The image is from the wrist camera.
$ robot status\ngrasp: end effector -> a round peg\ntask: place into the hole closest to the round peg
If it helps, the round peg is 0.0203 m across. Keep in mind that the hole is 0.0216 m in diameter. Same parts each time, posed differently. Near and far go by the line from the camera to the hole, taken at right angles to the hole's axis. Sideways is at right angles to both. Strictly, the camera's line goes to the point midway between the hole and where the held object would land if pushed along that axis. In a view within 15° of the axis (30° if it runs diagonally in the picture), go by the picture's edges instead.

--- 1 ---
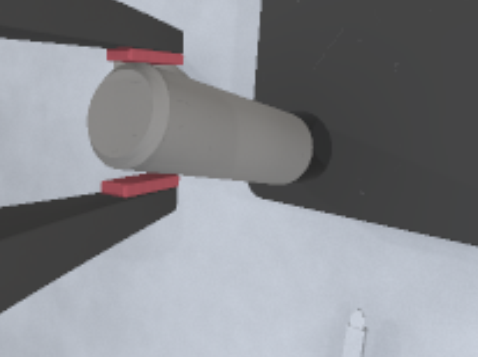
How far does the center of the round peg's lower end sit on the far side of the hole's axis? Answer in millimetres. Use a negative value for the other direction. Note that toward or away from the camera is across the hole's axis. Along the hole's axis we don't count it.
1
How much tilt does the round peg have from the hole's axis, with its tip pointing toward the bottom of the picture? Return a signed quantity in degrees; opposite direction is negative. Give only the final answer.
10
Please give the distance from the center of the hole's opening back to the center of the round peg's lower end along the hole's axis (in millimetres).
9

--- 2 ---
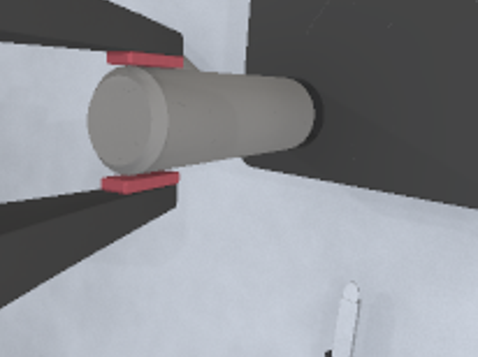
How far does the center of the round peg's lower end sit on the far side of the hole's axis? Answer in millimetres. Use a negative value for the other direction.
0
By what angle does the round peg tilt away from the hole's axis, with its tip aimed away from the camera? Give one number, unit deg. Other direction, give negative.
0
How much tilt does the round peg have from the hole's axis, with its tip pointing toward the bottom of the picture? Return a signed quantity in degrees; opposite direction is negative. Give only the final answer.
0
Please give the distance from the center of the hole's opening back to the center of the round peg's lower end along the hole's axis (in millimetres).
3

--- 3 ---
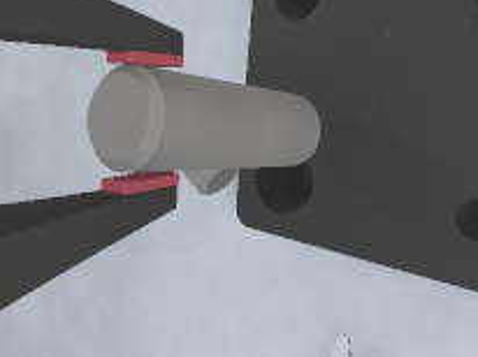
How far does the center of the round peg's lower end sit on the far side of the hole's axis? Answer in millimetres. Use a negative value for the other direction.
-14
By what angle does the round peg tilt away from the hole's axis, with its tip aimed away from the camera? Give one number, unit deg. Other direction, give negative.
1
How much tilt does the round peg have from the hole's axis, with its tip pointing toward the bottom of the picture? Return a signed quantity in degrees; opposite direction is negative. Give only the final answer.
5
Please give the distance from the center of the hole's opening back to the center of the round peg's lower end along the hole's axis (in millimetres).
12

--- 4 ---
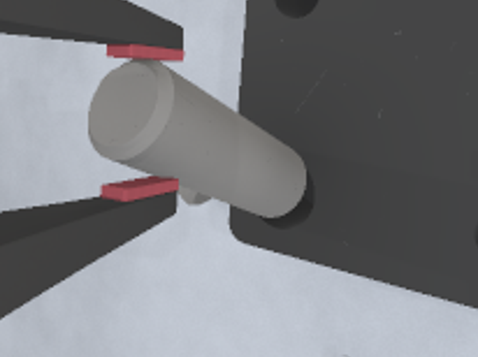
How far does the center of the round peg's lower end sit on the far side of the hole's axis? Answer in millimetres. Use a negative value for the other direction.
-2
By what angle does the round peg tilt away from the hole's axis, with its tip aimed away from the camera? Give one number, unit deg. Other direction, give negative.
8
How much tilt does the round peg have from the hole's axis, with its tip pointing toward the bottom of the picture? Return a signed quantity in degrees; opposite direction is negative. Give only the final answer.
19
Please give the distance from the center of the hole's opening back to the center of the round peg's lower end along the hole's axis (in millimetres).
4

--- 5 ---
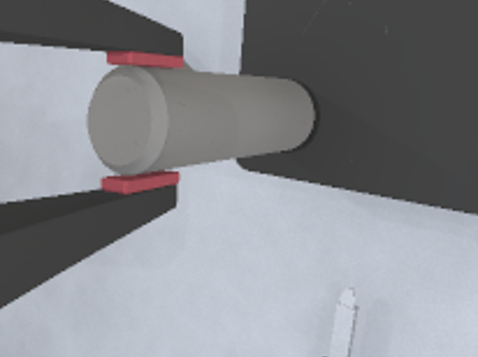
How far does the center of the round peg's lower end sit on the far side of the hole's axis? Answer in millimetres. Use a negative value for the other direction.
0
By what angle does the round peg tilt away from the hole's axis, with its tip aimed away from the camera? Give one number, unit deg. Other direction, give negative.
0
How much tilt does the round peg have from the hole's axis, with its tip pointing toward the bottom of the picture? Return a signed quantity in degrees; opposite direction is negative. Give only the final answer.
0
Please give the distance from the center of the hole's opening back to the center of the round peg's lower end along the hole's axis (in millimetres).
0

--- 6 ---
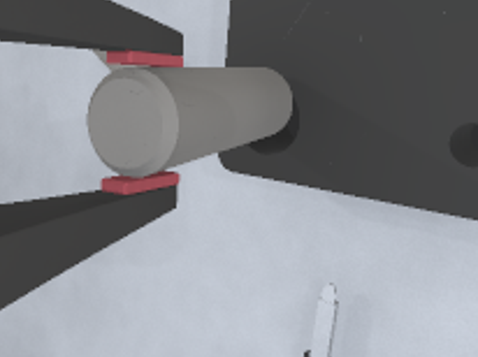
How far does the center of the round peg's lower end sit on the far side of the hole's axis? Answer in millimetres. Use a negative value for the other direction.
-1
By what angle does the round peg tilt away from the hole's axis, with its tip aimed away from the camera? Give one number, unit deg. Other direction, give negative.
8
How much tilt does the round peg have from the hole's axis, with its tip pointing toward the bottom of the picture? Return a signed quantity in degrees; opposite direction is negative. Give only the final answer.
-4
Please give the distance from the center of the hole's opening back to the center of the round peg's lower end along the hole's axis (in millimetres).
4

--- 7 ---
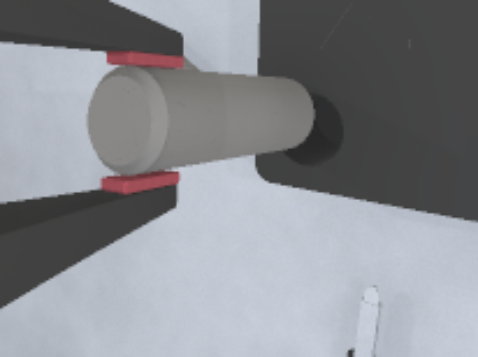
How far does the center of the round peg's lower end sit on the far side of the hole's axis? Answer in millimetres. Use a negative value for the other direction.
4
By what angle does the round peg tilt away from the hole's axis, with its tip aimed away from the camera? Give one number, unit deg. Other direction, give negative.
0
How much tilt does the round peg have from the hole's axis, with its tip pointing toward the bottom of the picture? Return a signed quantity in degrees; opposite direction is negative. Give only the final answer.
6
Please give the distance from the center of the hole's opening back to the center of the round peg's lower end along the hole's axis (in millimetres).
3

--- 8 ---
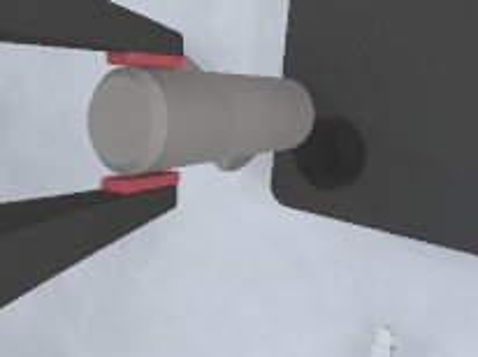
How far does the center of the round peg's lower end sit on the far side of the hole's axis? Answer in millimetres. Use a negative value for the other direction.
11
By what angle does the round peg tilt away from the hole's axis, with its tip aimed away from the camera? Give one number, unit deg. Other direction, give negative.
0
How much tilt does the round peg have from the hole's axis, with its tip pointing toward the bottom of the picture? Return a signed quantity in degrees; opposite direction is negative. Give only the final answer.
0
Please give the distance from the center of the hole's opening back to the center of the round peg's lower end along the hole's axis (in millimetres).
2
